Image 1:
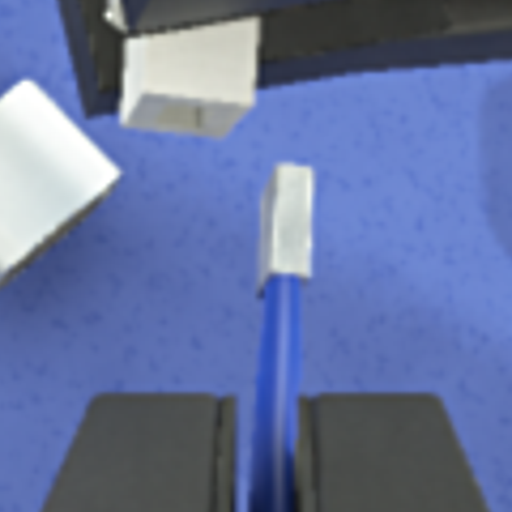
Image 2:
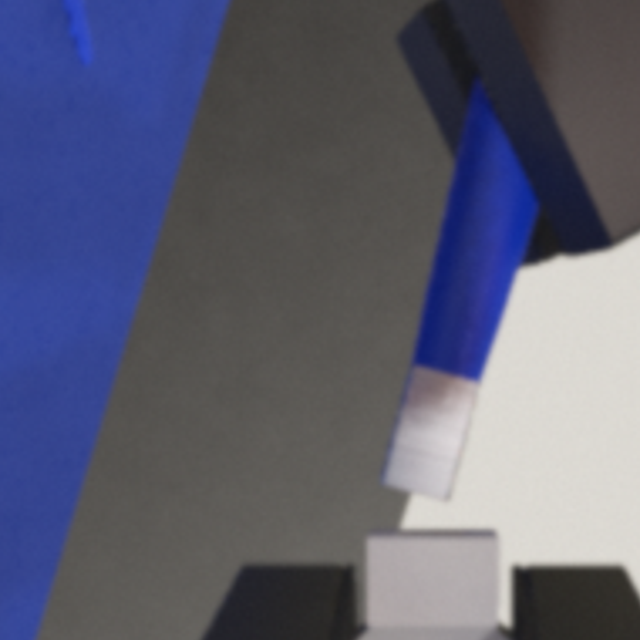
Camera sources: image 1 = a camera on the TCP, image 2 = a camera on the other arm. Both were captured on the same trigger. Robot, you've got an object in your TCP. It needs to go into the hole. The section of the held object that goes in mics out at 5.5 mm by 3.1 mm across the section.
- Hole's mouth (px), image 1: (184, 116)
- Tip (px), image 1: (287, 181)
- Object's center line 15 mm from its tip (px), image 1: (278, 358)
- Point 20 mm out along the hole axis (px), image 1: (168, 376)
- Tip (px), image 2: (413, 493)
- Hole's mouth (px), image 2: (433, 532)
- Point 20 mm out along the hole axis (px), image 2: (433, 290)
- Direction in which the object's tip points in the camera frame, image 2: [-0.26, 0.96, 0.03]
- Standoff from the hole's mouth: 0.4 cm
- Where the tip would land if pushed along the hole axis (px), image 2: (413, 542)
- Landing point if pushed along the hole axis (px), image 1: (289, 133)
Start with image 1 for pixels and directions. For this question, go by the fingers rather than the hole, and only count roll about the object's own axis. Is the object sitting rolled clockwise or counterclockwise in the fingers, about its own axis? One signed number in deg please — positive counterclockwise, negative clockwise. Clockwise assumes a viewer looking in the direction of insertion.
-13
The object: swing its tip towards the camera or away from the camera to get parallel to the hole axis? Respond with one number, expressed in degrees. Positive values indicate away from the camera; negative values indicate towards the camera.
-16
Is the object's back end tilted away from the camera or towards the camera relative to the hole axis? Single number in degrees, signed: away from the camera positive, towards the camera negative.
-16
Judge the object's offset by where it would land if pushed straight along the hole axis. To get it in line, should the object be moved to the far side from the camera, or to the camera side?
To the camera side, 3 mm.
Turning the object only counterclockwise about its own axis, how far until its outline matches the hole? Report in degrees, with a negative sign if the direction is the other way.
-2
